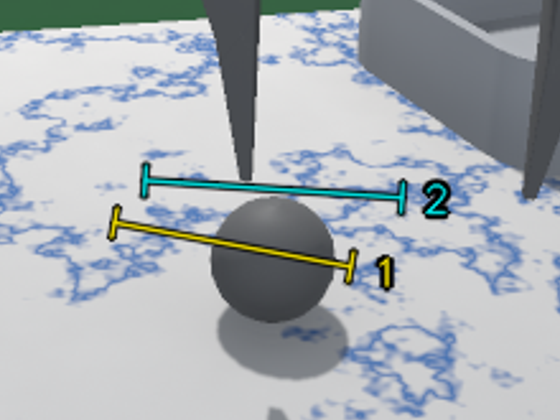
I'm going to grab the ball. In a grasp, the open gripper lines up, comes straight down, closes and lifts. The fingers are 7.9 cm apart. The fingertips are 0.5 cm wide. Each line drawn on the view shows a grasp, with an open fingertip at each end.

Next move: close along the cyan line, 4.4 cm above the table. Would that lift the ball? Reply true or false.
false
